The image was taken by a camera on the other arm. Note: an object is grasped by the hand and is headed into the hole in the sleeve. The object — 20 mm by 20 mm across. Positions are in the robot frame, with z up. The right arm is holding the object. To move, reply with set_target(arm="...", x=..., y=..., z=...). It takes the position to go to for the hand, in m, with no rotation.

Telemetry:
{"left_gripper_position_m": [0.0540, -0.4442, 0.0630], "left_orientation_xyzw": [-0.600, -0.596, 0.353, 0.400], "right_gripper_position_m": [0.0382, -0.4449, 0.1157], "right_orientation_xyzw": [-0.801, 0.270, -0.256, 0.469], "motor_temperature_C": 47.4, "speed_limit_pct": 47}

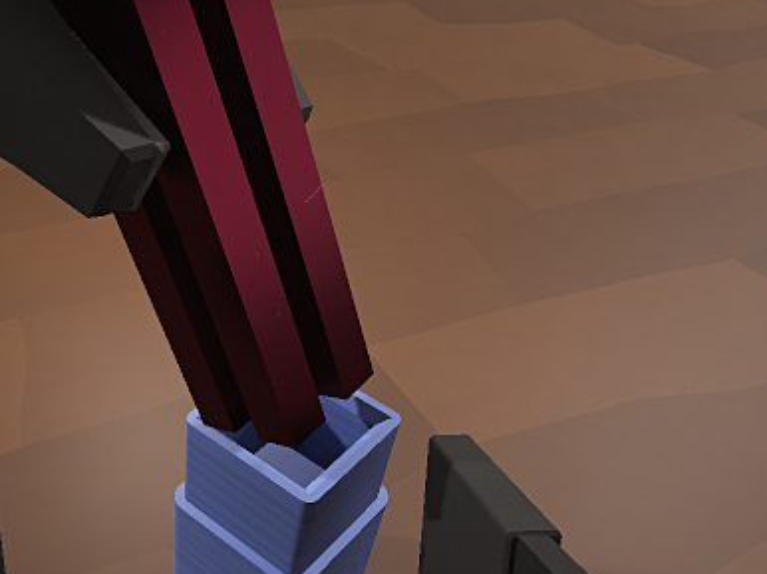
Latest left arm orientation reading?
[-0.600, -0.596, 0.353, 0.400]
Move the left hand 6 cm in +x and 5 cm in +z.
set_target(arm="left", x=0.1140, y=-0.4442, z=0.1130)
